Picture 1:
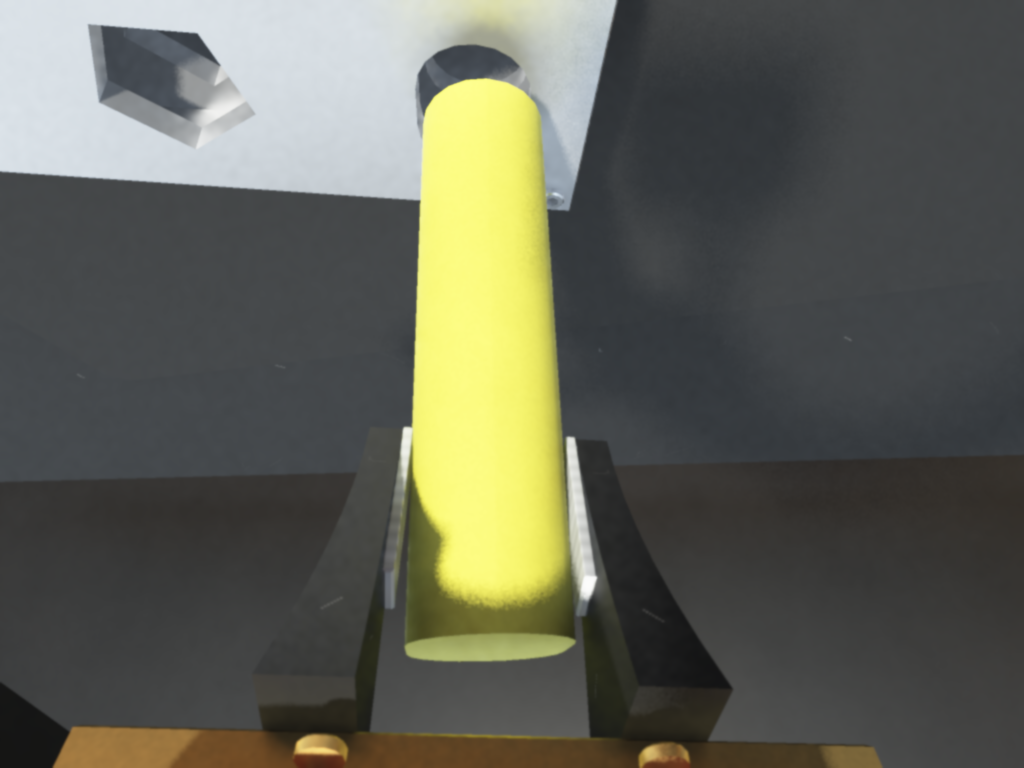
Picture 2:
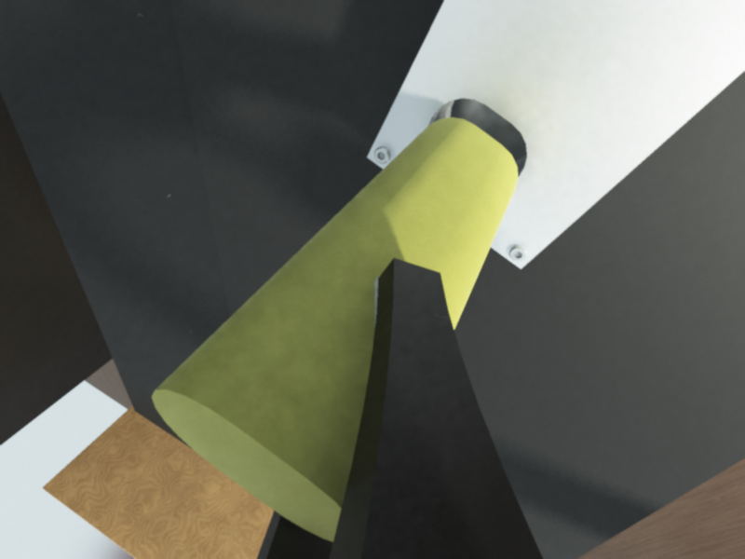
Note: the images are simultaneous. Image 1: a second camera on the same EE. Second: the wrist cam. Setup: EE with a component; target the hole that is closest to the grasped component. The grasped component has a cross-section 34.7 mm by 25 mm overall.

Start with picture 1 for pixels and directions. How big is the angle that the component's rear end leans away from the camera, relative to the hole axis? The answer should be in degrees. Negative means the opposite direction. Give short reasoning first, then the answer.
Leading end at (481, 145)
50 mm back along its center line: (484, 342)
If it were straight, that would be at (470, 344)
The difference has a component of 1.9 px closer to the camera
At about 2.62 px/mm, that's 1.9 / 2.62 = 0.7 mm
Its rear end leans asin(0.7 / 50) = 1° that way, so its leading end points farther from the camera
Answer: -1
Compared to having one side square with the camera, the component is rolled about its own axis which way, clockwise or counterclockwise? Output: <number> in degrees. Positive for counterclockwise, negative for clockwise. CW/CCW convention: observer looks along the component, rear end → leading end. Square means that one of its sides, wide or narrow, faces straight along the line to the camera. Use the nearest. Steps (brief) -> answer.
Across its leading end, its midline runs from (423, 141) to (538, 148)
Square to the camera, that would run from (424, 145) to (538, 145)
So it's rolled about 4° clockwise
Answer: -4
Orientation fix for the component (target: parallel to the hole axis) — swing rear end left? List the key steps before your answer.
Leading end at (481, 145)
50 mm back along its center line: (484, 342)
If it were straight, that would be at (470, 344)
The difference has a component of 13.8 px right
At about 5.34 px/mm, that's 13.8 / 5.34 = 2.6 mm
Its rear end leans asin(2.6 / 50) = 3° that way, so its leading end points left
Answer: yes
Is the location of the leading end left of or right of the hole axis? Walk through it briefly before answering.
Leading end at (481, 145), hole at (472, 111)
Gap along the axis ≈ 11.0 mm
Pushed straight in, it lands at (483, 108)
Its miss has a component of 10.6 px right
Scale that way ≈ 4.43 px/mm
Offset = 10.6 / 4.43 = 2.4 mm
Answer: right
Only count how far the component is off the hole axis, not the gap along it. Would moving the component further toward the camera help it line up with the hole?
No
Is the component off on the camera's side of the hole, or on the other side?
the camera's side
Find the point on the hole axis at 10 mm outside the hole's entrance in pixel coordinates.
(470, 144)
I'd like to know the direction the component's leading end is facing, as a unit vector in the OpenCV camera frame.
[-0.03, -0.89, 0.45]
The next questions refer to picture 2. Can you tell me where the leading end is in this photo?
(464, 167)
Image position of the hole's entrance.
(474, 148)
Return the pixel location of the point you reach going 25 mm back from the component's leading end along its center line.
(438, 204)
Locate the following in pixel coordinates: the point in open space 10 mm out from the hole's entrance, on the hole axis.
(466, 158)
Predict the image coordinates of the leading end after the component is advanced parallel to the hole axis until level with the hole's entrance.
(472, 155)
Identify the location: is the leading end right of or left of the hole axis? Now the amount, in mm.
0.1 mm left
